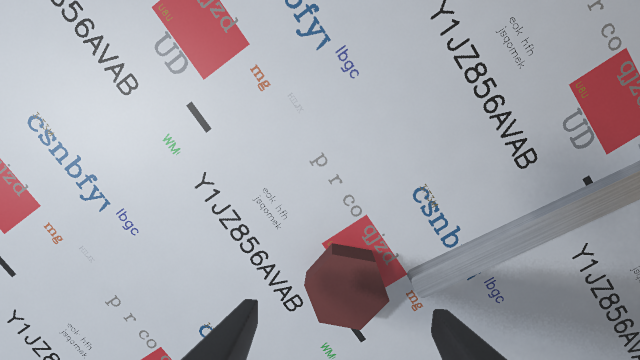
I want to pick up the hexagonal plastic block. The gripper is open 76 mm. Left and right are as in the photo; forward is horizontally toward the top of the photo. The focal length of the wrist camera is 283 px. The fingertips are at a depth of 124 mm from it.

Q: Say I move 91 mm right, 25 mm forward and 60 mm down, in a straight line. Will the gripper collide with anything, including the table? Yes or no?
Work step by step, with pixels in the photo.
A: Path of the gripper's tip: [344, 316] to [485, 220]
Height above the table: 63 mm to 3 mm
After 100 mm, a finger hits the wrench at [537, 238].
Answer: Yes

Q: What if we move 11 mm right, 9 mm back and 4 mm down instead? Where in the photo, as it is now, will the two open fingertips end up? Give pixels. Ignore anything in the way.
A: [284, 324] and [452, 334]

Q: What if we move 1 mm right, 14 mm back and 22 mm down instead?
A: [270, 310] and [416, 318]
